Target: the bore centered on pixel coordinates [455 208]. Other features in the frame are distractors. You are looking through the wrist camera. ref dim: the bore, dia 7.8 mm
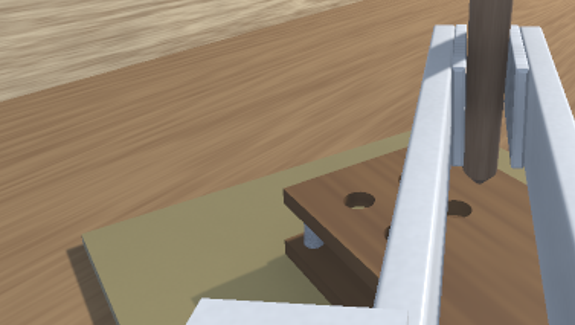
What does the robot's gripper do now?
Swing the grasped cylinder's rear end 19° to the far side, pivoting on its lower end. Shift the grasped cylinder 5 mm left and 12 mm to the far side. Then slide it straight in.
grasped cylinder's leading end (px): (478, 181)
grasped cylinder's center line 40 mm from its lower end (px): (489, 24)
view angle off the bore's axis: 58°
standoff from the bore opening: 15 mm
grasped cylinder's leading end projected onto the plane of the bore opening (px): (474, 240)
